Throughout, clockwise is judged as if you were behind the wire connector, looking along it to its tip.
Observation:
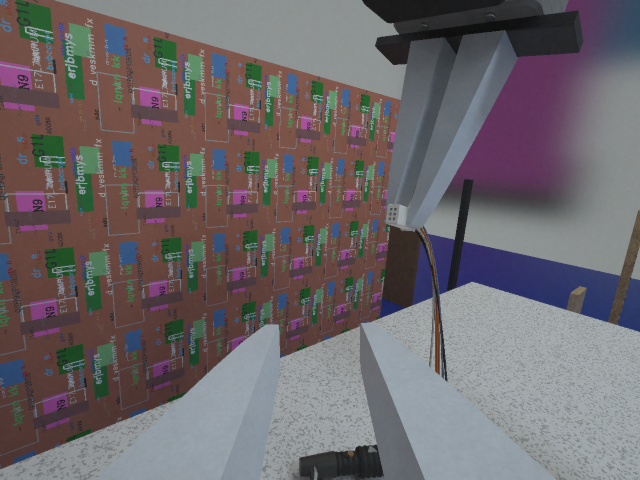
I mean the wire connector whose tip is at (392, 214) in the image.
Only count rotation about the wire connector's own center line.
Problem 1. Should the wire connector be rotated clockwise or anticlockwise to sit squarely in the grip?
Anticlockwise
